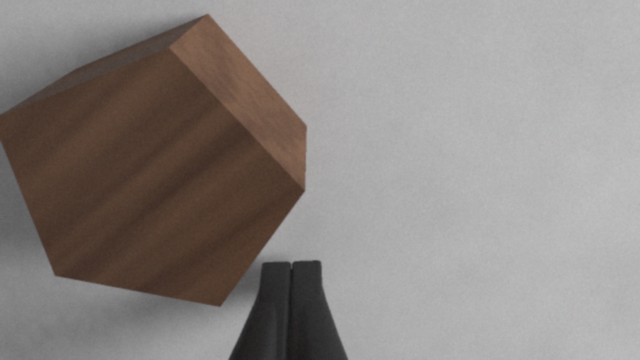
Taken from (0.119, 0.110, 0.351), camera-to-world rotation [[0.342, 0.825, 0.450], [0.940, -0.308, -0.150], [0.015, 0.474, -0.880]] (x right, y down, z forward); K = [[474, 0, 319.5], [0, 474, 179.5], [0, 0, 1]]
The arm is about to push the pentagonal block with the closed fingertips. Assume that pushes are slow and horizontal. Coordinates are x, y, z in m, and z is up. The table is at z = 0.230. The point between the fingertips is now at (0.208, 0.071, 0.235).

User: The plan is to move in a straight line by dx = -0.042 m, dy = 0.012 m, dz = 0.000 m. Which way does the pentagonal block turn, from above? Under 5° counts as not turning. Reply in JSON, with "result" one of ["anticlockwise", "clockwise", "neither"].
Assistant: {"result": "anticlockwise"}

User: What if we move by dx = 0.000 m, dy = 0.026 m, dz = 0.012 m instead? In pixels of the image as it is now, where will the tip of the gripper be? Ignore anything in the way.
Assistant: (376, 280)

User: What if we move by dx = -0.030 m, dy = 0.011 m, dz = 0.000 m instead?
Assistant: (288, 188)

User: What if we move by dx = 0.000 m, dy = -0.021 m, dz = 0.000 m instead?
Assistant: (231, 296)

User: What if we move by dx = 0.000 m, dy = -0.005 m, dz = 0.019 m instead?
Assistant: (273, 328)
